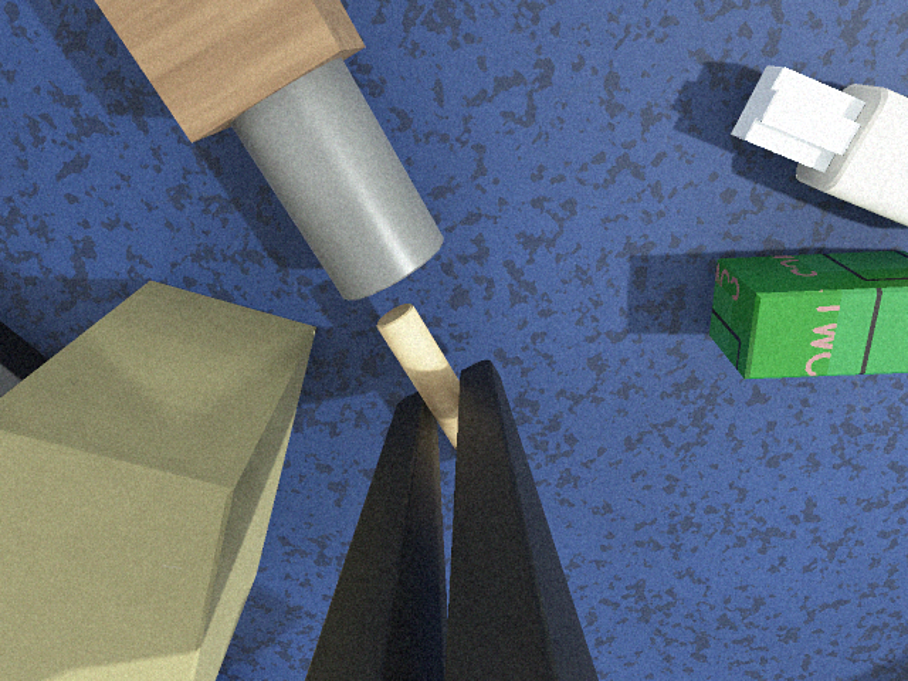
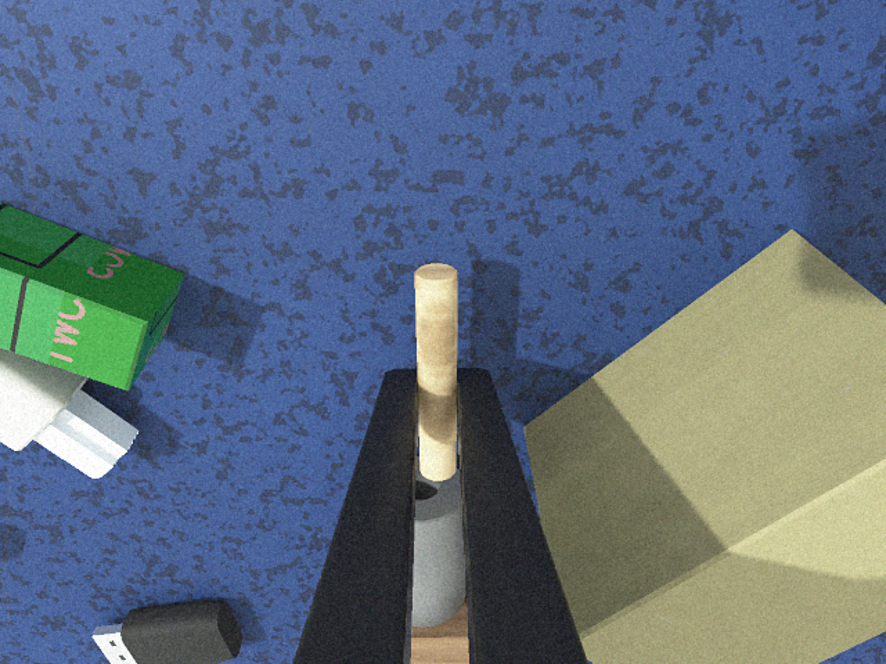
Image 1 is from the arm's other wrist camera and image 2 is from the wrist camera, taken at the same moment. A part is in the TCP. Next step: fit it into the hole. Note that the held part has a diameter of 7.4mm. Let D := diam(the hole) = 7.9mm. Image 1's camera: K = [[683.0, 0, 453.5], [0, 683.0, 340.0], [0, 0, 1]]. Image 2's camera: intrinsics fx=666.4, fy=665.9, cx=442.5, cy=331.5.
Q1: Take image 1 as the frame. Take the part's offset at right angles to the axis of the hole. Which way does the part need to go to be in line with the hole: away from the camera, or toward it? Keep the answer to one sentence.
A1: It needs to go away from the camera.

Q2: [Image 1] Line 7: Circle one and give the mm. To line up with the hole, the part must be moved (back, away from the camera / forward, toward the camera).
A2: Back, away from the camera, 1.1 mm

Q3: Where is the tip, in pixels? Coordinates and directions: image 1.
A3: (393, 314)

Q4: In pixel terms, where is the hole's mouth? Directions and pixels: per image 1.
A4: (393, 268)

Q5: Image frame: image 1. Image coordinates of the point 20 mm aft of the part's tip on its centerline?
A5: (449, 403)

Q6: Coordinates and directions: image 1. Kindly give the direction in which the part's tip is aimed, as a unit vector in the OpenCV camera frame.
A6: [-0.48, -0.80, -0.35]

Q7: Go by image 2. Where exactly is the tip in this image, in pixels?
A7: (438, 469)

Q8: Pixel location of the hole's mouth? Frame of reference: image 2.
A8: (420, 486)

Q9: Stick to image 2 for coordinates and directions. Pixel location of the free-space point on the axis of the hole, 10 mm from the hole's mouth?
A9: (419, 450)

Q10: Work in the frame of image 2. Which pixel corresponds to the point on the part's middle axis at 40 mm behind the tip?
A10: (436, 294)

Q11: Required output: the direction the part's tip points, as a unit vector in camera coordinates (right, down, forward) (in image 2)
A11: [0.00, 0.86, 0.51]

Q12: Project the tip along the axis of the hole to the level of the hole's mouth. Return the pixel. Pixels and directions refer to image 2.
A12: (438, 493)

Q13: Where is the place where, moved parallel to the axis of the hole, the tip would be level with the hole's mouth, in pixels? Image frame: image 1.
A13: (373, 282)
